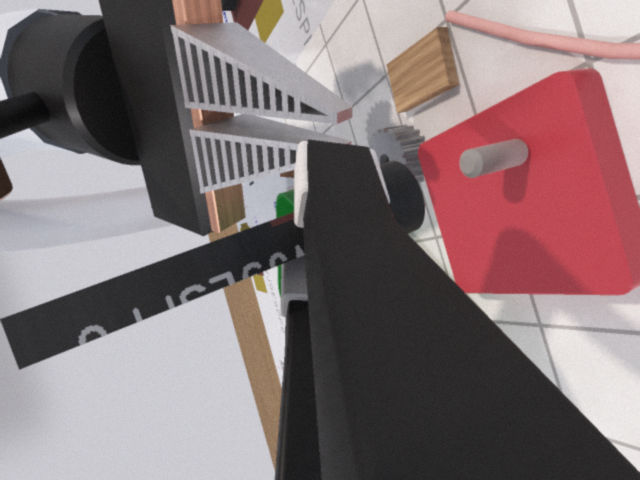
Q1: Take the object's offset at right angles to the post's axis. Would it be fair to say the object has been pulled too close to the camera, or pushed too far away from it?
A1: pulled
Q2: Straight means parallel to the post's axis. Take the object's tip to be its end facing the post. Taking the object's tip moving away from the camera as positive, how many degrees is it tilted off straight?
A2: -9°
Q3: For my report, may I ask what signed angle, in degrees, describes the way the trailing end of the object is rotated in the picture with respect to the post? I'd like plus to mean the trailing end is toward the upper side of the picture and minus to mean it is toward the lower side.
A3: -5°
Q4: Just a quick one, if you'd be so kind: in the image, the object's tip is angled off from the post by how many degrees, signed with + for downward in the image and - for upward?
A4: -5°
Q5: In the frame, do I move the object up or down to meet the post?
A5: up
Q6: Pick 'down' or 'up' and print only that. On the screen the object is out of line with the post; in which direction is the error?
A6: down
